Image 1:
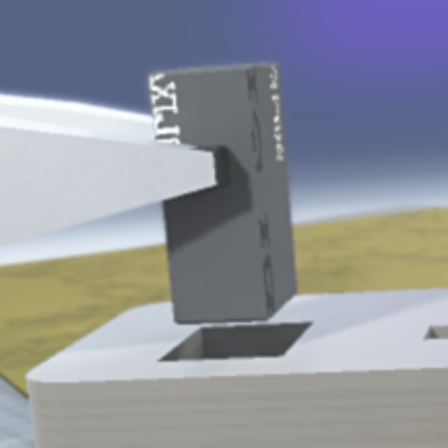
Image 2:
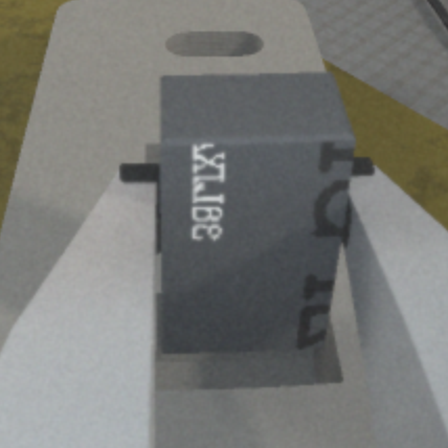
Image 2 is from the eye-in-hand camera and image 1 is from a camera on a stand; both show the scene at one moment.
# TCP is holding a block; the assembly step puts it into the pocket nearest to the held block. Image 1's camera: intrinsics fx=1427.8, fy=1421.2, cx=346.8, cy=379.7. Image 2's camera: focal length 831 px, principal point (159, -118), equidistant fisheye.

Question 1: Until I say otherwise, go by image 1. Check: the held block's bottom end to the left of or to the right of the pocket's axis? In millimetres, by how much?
0.5 mm right

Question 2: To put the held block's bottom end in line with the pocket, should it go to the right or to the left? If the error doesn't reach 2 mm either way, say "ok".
ok

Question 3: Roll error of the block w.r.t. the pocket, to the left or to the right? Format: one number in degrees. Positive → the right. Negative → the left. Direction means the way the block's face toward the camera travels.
0.0

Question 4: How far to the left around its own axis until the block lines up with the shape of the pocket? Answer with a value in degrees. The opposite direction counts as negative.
0.0

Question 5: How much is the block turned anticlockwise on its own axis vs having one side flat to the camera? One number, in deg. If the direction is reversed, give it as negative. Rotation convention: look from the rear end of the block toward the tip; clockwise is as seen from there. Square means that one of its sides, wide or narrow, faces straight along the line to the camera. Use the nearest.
-14.0

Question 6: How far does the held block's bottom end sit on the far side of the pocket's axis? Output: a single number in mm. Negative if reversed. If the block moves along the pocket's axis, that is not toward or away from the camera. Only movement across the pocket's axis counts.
0.9

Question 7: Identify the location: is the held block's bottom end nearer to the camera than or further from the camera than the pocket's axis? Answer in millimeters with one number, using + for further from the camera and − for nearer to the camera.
0.9
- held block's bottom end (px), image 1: (238, 310)
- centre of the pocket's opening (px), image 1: (239, 340)
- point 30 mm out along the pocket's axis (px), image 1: (223, 179)
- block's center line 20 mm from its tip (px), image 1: (229, 203)
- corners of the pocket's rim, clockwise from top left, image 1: (155, 362), (200, 326), (314, 321), (282, 356)
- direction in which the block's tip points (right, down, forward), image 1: [0.07, 0.97, 0.23]
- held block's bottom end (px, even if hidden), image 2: (240, 316)
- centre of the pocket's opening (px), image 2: (244, 337)
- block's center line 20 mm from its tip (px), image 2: (245, 232)
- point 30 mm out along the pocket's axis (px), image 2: (253, 212)
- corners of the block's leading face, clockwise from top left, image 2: (167, 285), (306, 280), (318, 347), (166, 353)
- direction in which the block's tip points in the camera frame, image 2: [0.01, 0.95, 0.31]
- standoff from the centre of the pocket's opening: 5.6 mm
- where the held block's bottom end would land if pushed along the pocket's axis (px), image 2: (238, 337)
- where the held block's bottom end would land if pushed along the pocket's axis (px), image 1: (241, 339)
